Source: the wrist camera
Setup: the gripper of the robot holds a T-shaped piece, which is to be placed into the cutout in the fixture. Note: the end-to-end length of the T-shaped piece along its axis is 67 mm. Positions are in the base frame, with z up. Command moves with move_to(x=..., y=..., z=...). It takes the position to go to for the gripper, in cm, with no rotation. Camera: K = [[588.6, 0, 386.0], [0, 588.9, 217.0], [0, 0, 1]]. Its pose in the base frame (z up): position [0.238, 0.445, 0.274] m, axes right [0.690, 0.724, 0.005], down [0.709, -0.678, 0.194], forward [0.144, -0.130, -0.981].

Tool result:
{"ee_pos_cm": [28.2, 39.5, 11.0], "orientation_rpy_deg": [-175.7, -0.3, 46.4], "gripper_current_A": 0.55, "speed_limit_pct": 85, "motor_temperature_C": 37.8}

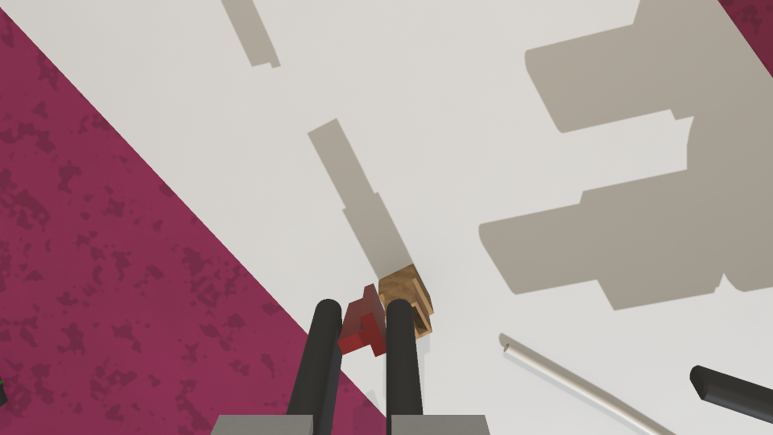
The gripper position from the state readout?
[28.2, 39.5, 11.0]
